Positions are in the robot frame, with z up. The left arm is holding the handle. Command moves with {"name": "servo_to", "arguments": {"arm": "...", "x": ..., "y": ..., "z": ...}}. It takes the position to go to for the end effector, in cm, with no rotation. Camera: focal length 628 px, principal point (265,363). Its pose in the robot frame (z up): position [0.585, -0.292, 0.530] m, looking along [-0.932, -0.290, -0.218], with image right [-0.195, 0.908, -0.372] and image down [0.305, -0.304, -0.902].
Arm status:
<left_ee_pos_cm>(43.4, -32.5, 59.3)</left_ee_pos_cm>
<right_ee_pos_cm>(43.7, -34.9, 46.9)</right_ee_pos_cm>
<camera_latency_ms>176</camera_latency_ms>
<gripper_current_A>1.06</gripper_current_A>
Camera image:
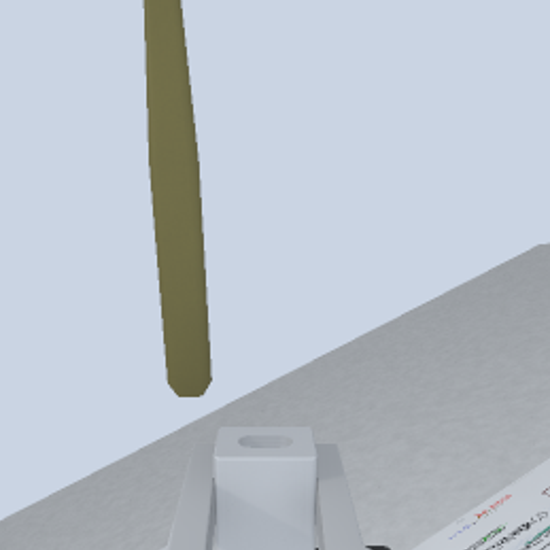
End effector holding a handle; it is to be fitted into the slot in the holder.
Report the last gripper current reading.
1.06 A
